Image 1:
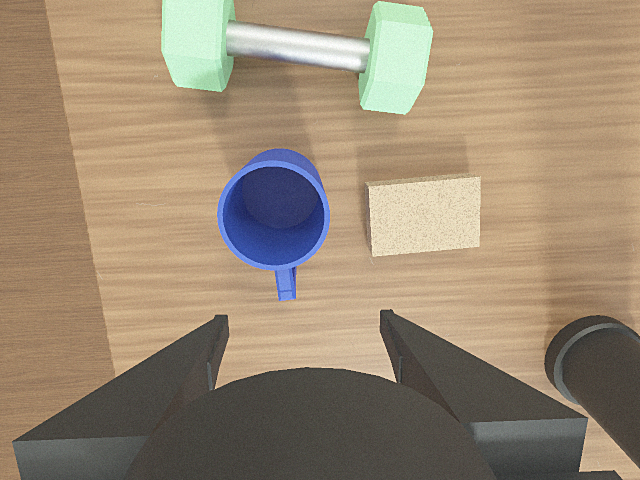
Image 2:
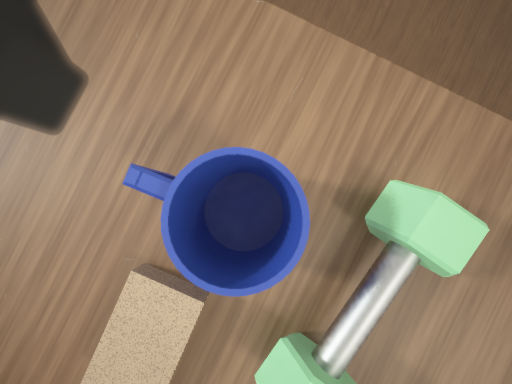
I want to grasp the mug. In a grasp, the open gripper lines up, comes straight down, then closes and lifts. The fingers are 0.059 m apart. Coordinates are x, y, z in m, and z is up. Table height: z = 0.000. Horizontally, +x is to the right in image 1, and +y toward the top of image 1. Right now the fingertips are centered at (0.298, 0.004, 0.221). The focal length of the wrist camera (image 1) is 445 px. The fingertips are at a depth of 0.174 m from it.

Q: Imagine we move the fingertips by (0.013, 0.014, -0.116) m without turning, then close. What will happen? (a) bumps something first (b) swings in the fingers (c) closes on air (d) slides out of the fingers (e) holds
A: c

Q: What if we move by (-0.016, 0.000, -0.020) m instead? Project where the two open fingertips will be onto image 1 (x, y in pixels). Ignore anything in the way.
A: (198, 305) and (335, 300)

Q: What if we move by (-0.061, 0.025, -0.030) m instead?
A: (94, 243) and (231, 240)

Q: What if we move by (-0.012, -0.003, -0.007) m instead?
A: (201, 325) and (346, 320)

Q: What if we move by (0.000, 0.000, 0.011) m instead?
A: (225, 339) and (386, 333)

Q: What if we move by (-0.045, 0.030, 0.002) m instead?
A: (99, 254) and (263, 250)

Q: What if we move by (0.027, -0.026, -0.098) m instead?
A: (298, 291) and (393, 288)

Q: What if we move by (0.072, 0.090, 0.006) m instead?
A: (432, 80) and (608, 78)
